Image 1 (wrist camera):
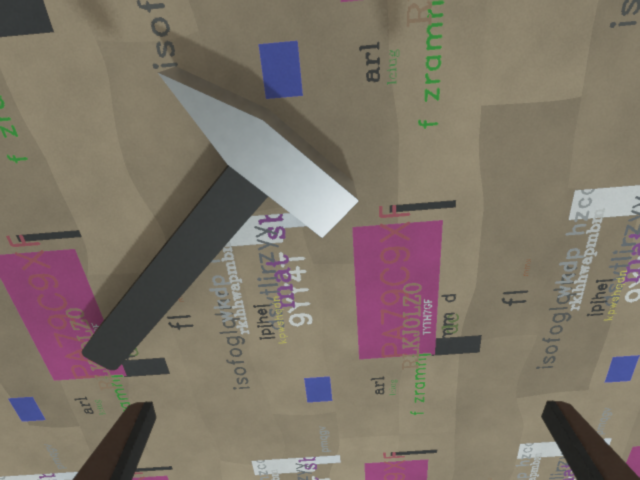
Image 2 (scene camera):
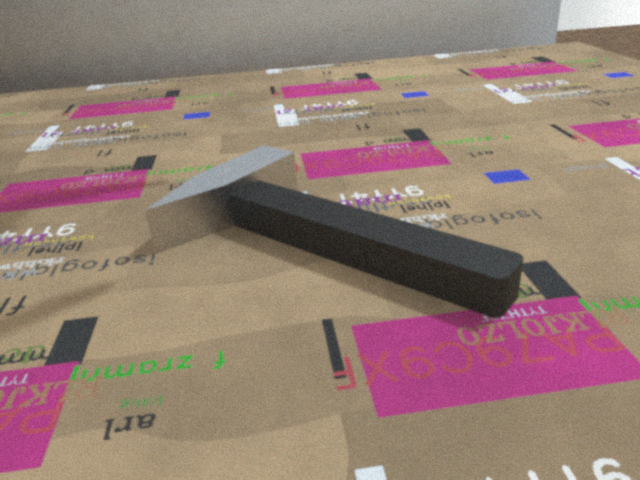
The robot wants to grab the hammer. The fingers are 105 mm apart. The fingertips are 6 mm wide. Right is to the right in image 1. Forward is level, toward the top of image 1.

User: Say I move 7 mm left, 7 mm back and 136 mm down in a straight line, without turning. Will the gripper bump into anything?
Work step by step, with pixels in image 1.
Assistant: Path of the gripper's tip: (350, 408) to (320, 219)
Height above the table: 125 mm to -11 mm
After 106 mm, a finger hits the hammer at (214, 236).
Answer: Yes
